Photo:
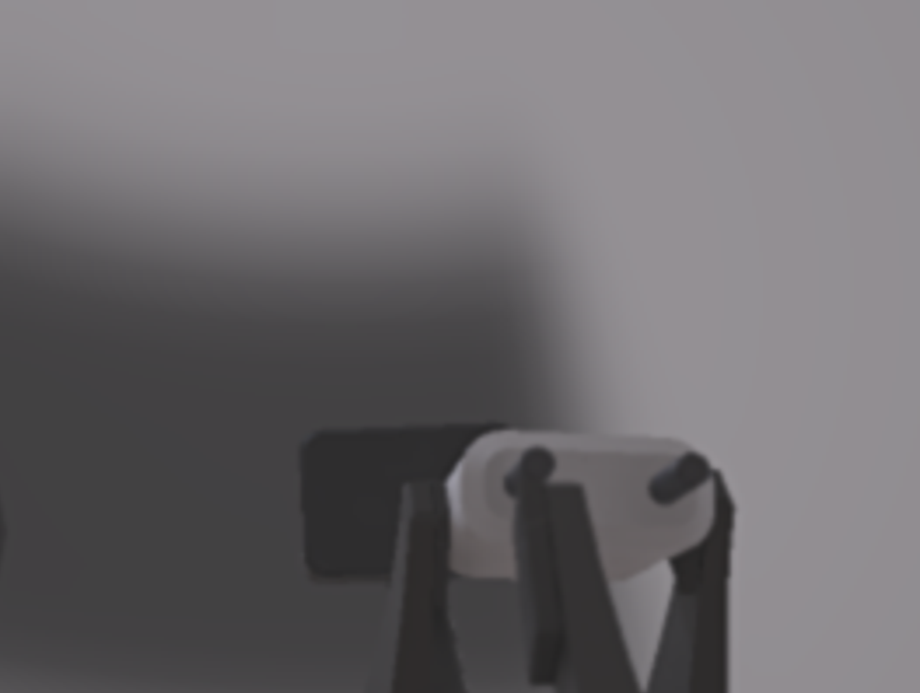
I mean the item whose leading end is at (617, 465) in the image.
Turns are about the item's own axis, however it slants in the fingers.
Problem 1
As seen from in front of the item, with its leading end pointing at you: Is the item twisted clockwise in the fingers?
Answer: yes
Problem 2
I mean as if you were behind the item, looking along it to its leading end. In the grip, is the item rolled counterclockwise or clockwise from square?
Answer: counterclockwise
